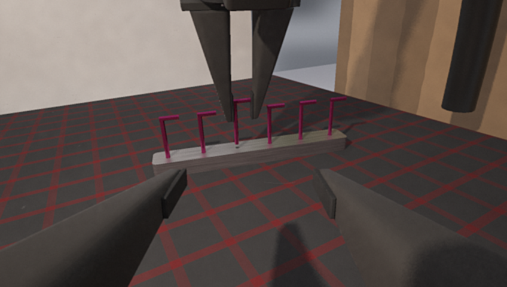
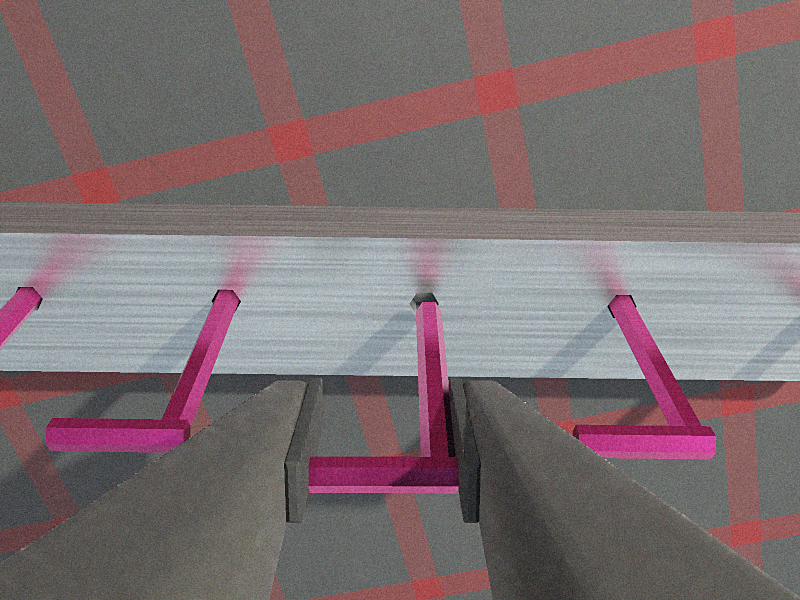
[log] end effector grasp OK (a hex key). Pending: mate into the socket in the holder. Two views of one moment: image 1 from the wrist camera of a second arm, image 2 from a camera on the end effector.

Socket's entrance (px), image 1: [237, 147]
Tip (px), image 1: [236, 144]
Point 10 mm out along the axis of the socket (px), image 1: [237, 138]
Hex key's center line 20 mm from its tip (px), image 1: [235, 126]
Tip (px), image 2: [428, 311]
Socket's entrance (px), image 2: [424, 303]
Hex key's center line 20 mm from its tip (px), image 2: [432, 369]
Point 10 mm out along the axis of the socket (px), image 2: [425, 330]
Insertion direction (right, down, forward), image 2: [0.00, -0.46, 0.89]
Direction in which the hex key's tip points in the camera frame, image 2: [0.01, -0.44, 0.90]
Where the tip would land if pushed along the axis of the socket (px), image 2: [427, 299]
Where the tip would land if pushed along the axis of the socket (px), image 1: [237, 148]
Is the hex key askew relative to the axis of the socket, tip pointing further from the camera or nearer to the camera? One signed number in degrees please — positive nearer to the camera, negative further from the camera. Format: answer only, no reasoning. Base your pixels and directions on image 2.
-1
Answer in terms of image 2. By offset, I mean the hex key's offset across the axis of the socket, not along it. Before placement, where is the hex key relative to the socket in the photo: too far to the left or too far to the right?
It's too far to the right.
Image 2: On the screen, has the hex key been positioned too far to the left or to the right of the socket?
It has been positioned too far to the right.
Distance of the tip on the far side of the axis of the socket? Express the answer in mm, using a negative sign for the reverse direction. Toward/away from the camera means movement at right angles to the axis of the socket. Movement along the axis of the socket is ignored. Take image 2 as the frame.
-0.8
